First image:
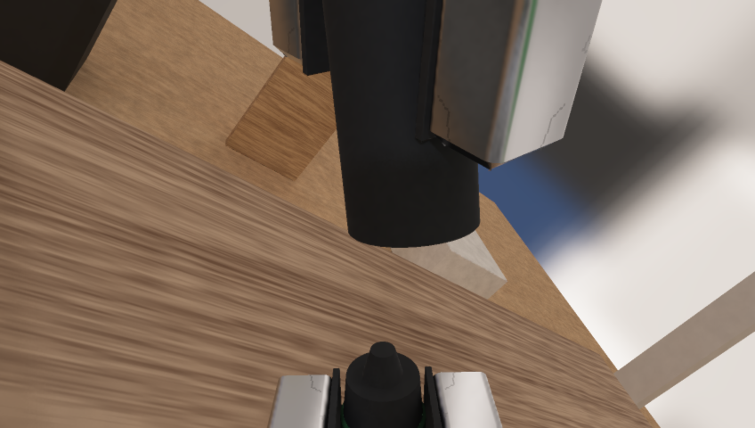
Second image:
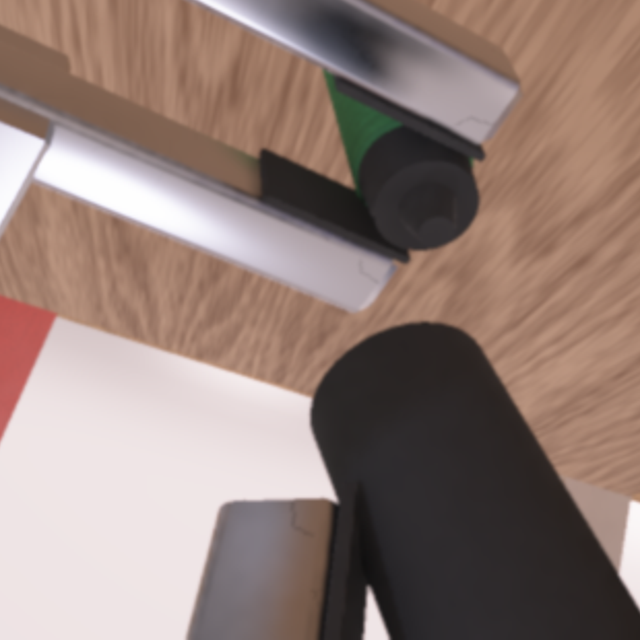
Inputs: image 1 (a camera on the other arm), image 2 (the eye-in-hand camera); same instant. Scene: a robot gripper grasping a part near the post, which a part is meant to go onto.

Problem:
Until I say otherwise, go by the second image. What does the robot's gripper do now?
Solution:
Swing the part's tail end 8° to the left, pivoting on its leading end. Move the part 9.2 mm to the right and 3.7 mm away from the viewer. Then slide it straight on.
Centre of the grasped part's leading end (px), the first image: (413, 226)
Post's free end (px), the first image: (382, 349)
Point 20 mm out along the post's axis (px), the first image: (382, 250)
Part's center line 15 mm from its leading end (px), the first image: (405, 119)
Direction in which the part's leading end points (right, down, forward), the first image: [0.09, 0.96, 0.25]
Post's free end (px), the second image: (436, 232)
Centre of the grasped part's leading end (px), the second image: (400, 395)
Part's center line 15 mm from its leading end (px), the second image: (455, 509)
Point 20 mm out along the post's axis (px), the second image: (476, 339)
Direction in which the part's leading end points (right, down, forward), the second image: [-0.35, -0.48, 0.81]
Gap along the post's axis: 28.1 mm
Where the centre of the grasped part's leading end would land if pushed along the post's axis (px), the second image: (357, 232)
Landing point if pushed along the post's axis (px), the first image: (409, 384)

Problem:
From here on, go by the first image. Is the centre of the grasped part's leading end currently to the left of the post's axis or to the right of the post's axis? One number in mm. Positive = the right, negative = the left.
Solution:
+4.7
